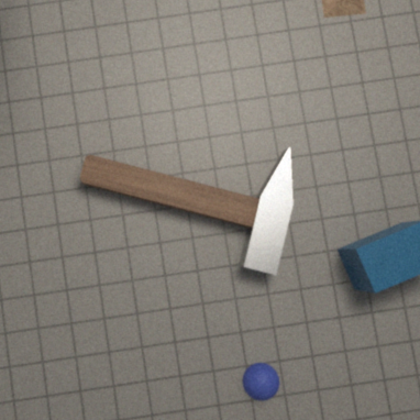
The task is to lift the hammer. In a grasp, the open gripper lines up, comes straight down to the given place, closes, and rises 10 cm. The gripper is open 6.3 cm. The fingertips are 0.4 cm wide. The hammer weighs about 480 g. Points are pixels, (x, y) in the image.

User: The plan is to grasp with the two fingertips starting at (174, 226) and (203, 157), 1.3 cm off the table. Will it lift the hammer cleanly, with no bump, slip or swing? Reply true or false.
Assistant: false
